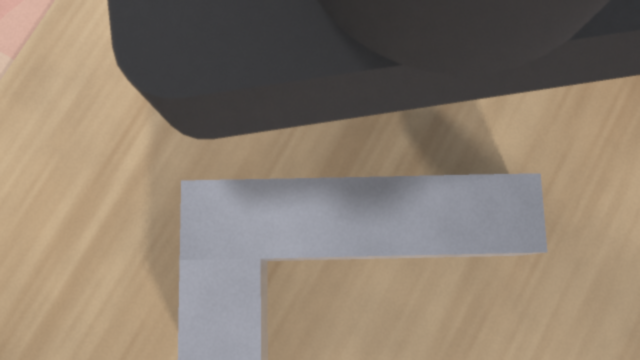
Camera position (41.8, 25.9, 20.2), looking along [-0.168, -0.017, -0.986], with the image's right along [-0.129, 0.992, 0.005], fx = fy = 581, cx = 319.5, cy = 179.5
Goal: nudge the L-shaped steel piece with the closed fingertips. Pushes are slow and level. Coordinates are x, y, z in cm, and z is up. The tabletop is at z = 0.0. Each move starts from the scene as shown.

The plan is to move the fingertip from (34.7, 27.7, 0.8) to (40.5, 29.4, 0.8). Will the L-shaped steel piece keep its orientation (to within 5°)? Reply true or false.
false

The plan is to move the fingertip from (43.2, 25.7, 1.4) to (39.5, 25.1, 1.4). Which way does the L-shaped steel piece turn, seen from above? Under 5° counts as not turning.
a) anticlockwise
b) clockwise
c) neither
b
